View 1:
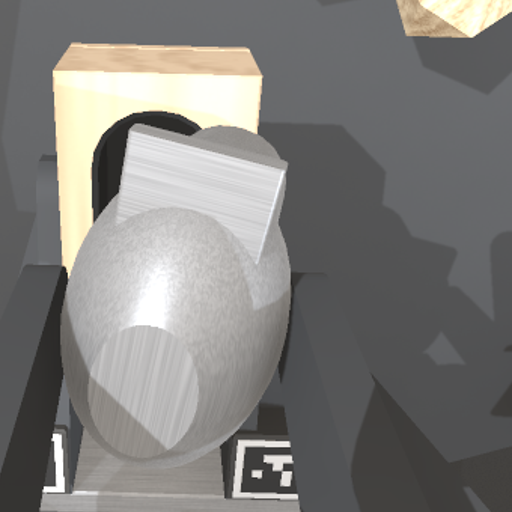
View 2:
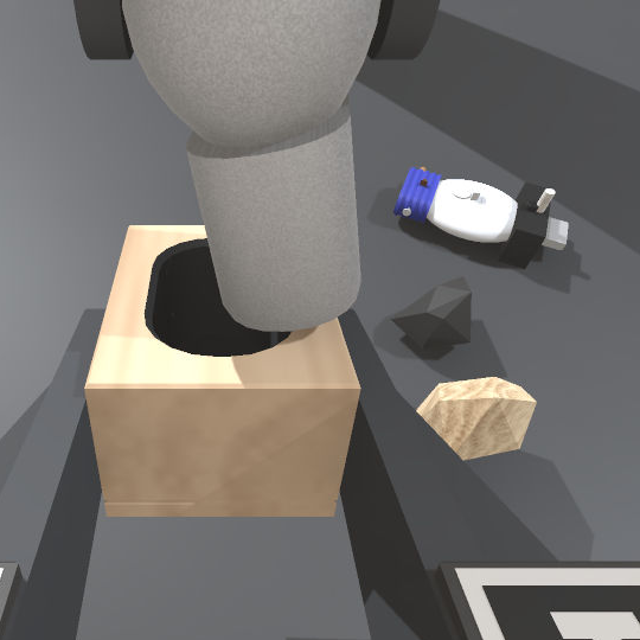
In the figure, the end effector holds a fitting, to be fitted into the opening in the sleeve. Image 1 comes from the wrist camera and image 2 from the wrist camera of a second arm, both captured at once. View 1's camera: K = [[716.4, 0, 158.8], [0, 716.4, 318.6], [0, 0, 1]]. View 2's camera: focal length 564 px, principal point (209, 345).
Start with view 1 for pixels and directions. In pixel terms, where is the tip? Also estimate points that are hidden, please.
(218, 216)
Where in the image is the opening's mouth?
(154, 210)
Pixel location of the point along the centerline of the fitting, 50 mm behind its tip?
(143, 391)
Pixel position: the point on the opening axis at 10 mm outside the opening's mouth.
(153, 235)
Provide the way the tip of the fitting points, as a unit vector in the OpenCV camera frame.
[0.23, -0.49, 0.84]
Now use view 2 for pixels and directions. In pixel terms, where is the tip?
(293, 271)
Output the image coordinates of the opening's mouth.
(219, 287)
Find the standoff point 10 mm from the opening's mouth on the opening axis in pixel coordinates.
(220, 223)
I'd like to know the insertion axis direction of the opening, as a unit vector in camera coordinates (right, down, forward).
[0.00, 0.80, 0.59]
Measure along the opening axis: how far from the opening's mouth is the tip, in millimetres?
2 mm
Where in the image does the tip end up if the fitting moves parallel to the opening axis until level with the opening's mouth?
(291, 286)
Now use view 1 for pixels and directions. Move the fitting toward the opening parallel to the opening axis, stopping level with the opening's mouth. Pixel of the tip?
(218, 210)
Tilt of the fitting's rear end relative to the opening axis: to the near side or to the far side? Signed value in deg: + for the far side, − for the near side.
-1
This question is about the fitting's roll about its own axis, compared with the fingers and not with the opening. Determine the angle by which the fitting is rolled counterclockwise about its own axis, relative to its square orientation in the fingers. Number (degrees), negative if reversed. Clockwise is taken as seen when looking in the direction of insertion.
-9
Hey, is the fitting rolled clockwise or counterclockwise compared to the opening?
Clockwise
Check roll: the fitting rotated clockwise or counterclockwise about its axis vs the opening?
Clockwise
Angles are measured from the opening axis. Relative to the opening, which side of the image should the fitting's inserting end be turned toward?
Left
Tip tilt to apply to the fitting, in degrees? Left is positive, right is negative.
+12°
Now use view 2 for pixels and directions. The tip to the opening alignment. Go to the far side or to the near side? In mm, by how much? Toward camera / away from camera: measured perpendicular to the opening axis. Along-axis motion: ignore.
Near side, 1 mm
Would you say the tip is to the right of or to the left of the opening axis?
Right
